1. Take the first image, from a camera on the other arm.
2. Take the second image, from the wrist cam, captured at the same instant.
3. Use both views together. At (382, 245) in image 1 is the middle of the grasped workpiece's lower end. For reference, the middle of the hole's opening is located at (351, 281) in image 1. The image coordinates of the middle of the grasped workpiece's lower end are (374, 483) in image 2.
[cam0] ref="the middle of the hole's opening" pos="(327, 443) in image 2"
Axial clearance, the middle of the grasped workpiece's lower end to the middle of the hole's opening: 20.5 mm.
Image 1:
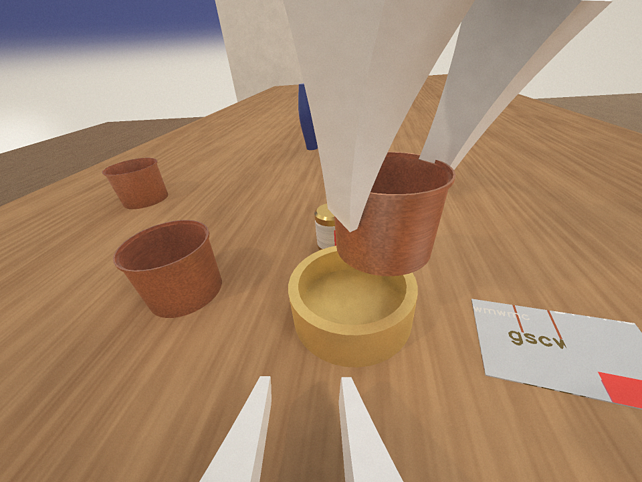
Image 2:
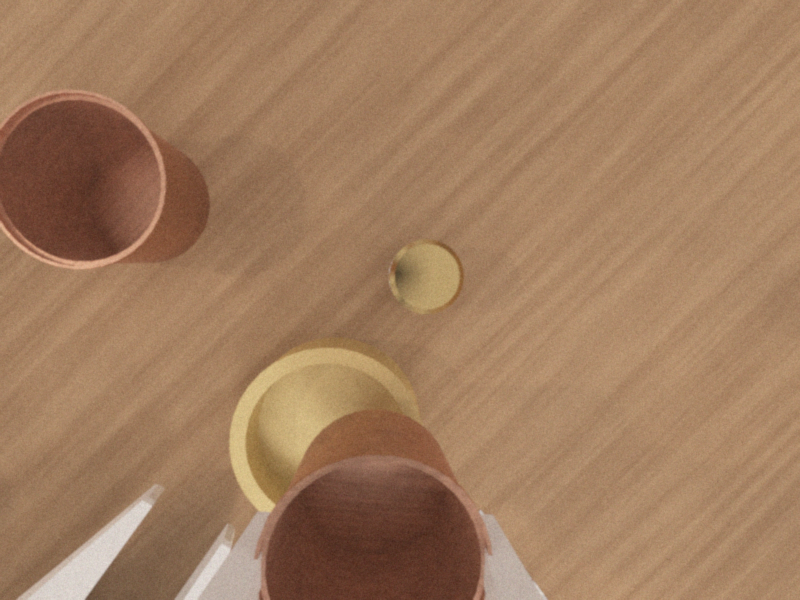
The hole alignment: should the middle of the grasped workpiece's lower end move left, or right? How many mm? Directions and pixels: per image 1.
17.6 mm left
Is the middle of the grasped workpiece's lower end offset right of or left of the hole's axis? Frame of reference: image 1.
Right
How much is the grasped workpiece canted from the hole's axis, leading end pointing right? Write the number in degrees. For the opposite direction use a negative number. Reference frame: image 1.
-1
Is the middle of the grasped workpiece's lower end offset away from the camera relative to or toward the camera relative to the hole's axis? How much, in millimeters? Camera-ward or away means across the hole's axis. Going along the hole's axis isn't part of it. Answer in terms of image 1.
9.2 mm away
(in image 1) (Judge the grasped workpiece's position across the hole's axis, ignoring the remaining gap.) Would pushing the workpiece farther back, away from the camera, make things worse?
Yes
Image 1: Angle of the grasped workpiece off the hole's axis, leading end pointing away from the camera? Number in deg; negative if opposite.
-1
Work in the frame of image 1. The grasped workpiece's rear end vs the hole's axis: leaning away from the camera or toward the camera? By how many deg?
1° away
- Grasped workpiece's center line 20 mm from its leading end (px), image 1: (385, 215)
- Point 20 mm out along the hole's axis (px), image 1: (350, 255)
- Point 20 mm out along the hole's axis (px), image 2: (320, 466)
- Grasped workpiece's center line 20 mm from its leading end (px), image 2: (374, 515)
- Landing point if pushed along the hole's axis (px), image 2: (375, 458)
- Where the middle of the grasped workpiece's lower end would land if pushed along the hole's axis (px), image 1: (380, 272)
